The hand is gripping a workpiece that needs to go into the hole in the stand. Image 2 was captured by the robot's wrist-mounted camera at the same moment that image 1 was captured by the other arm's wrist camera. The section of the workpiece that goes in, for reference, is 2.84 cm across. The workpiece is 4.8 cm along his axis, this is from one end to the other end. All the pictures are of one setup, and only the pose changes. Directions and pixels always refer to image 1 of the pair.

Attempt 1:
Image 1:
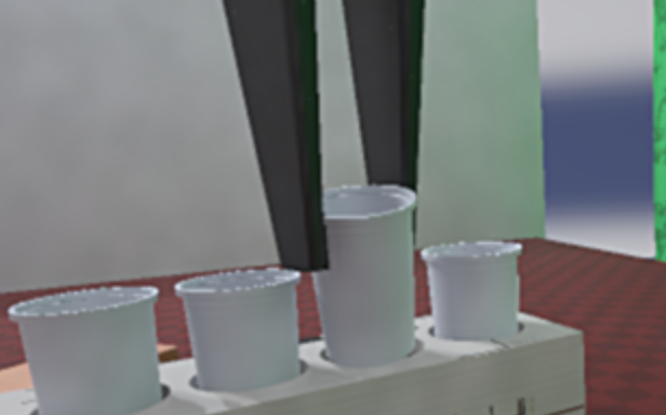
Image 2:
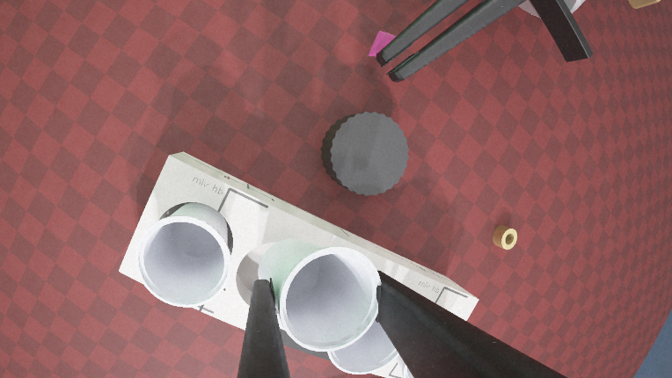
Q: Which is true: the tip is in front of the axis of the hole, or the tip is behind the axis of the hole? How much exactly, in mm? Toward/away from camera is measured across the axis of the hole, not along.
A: in front, 8.0 mm
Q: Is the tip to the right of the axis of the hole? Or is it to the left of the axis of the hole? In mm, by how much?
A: left, 0.5 mm

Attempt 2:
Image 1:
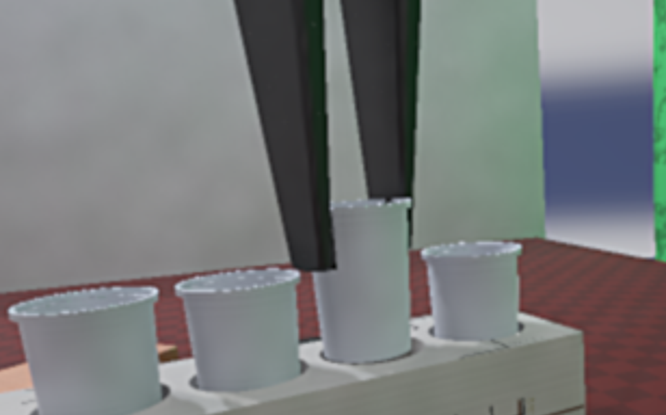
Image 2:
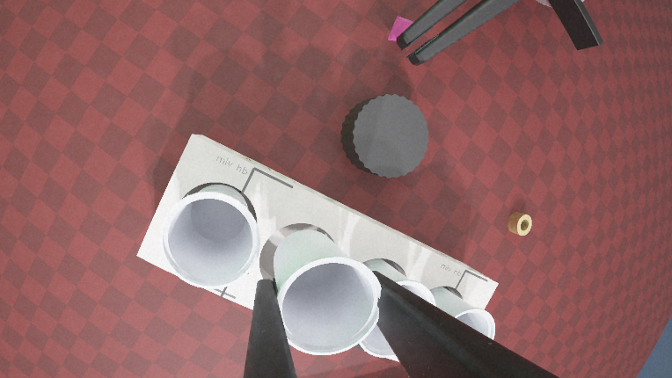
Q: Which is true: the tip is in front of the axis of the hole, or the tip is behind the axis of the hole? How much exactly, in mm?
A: in front, 2.3 mm
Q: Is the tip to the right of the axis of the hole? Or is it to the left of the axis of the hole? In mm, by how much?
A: left, 1.6 mm

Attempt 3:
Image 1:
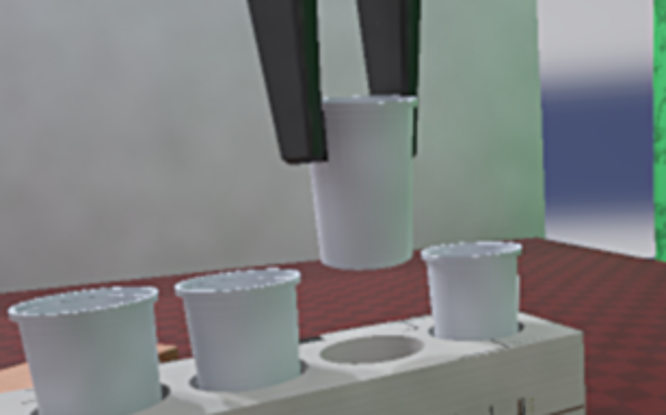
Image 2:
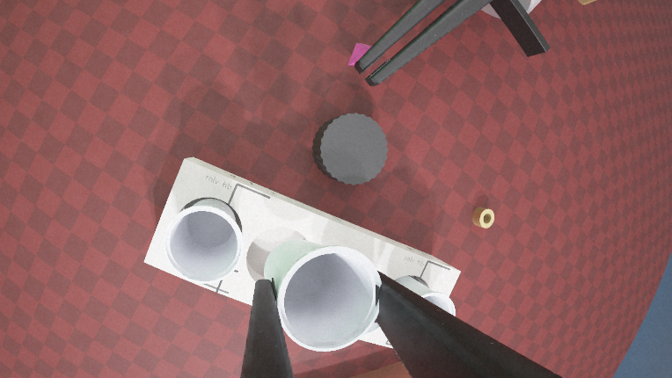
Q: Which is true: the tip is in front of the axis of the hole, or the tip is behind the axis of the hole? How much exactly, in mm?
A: in front, 5.5 mm
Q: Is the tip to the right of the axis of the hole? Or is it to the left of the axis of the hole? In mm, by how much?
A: right, 0.6 mm

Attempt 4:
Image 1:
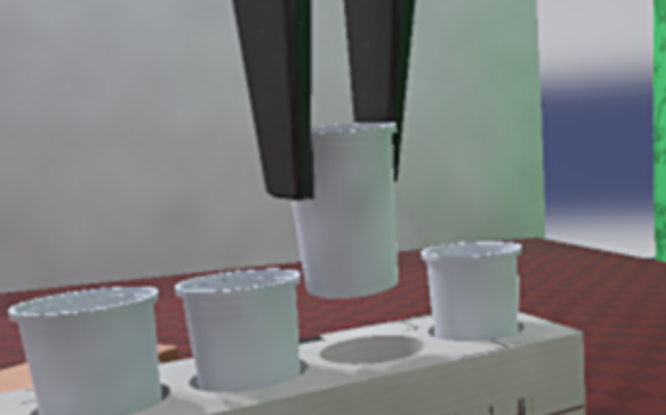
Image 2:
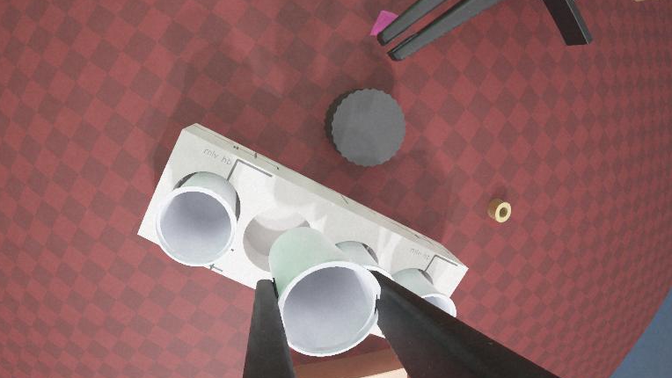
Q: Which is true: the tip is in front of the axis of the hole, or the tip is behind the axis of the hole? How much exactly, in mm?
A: in front, 7.7 mm
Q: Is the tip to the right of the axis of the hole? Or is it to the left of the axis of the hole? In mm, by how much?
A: left, 4.5 mm

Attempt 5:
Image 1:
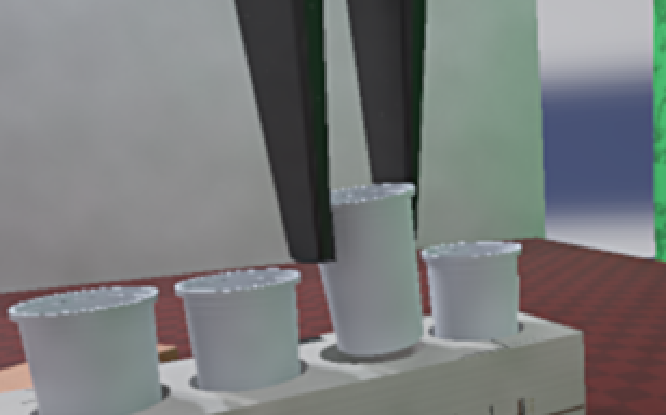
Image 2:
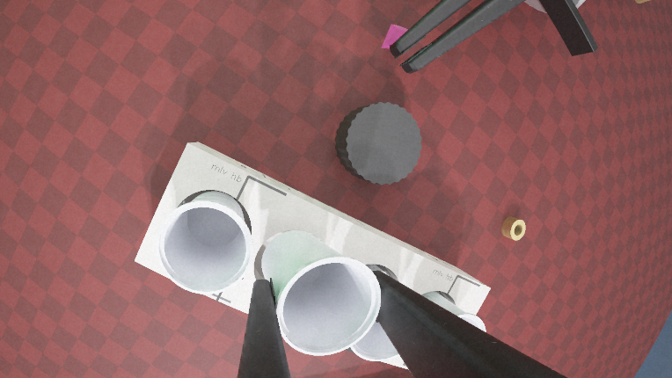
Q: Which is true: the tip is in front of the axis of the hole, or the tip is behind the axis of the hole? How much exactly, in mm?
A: in front, 2.6 mm
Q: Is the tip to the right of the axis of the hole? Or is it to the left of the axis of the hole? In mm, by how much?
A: right, 3.1 mm
